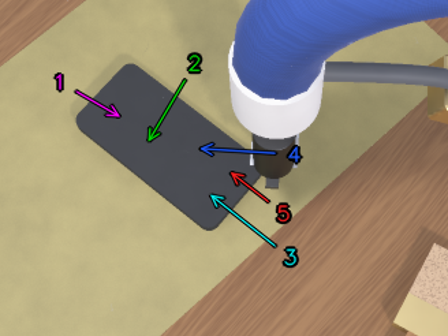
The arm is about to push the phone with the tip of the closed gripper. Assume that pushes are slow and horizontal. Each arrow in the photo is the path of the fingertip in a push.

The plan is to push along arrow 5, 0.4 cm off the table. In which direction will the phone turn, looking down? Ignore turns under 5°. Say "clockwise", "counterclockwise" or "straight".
straight
